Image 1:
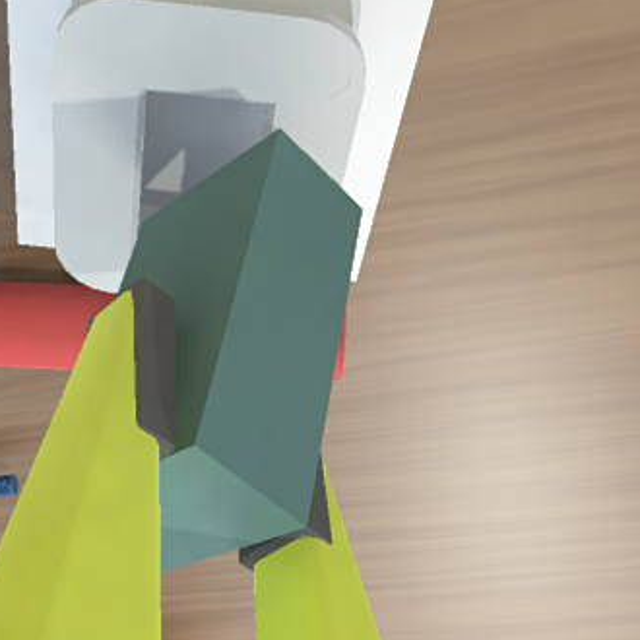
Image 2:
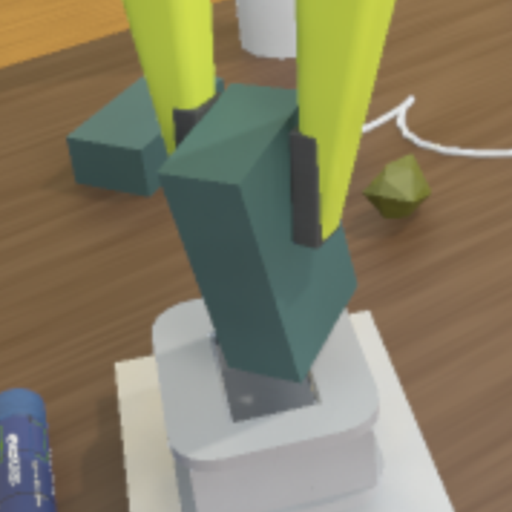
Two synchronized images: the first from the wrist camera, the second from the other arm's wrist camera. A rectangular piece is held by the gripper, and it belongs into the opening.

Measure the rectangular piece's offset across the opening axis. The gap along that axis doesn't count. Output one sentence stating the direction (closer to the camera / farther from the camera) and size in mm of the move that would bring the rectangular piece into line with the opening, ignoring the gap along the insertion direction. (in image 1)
Move it 1 mm farther from the camera.
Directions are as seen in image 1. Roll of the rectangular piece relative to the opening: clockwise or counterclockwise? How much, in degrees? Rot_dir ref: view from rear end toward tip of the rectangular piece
clockwise, 39°
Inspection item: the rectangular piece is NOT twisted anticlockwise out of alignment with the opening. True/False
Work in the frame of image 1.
True
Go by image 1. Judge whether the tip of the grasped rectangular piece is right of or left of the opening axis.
right
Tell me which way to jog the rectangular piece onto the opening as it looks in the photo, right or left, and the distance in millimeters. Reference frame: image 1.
Left, 9 millimeters
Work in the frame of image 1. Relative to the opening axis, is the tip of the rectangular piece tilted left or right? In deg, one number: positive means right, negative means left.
9
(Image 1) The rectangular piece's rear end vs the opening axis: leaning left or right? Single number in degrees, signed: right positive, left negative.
-9
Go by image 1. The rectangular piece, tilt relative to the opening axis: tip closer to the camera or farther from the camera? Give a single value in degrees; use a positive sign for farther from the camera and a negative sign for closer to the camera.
-5
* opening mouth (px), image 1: (197, 183)
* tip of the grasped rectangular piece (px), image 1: (249, 215)
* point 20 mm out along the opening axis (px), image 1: (189, 262)
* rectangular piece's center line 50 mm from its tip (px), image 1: (178, 472)
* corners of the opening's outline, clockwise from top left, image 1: (145, 94), (268, 107), (243, 261), (135, 249)
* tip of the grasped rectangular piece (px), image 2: (294, 325)
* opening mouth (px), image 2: (262, 366)
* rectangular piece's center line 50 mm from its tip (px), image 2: (243, 158)
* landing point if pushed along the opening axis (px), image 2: (297, 354)
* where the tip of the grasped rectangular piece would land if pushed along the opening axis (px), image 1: (250, 181)
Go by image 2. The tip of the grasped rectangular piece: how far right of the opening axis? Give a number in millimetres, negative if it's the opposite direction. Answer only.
9
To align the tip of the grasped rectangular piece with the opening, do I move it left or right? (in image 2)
left
